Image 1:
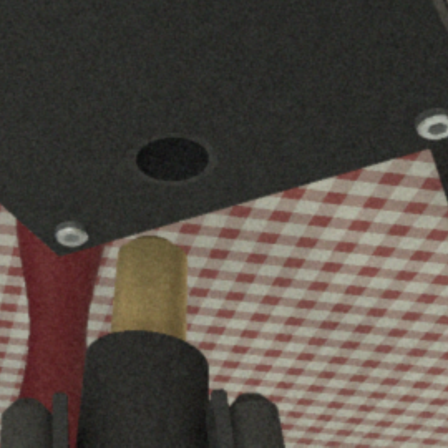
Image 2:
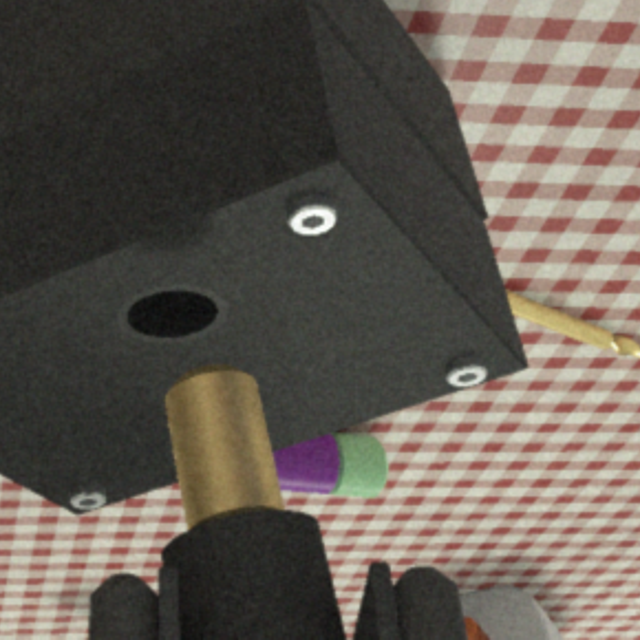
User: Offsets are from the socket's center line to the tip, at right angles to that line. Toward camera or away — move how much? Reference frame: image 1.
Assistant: 4.6 mm toward the camera.
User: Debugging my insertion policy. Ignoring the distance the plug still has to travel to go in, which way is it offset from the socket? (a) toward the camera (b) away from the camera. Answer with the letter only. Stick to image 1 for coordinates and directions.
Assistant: b
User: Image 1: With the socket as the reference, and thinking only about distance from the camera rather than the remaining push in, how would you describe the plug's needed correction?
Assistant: Closer to the camera
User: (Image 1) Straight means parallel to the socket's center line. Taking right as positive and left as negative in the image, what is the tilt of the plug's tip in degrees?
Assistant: 5°
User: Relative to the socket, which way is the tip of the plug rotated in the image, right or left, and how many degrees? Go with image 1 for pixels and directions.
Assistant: Right, 5 degrees
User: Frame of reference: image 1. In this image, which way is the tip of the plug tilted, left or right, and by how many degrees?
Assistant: Right, 5 degrees
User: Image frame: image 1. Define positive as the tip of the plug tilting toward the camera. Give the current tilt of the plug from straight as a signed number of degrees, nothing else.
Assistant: -4
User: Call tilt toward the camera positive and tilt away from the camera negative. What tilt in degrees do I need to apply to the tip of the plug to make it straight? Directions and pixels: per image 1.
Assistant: +4°
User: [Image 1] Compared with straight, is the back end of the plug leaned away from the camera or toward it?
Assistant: Toward the camera
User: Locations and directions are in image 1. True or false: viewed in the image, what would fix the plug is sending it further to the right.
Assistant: True
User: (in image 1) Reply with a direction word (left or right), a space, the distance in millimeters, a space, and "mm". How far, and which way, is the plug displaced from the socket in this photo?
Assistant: left 3.0 mm
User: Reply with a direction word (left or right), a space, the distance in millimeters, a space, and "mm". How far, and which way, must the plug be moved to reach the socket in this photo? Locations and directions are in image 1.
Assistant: right 3.0 mm
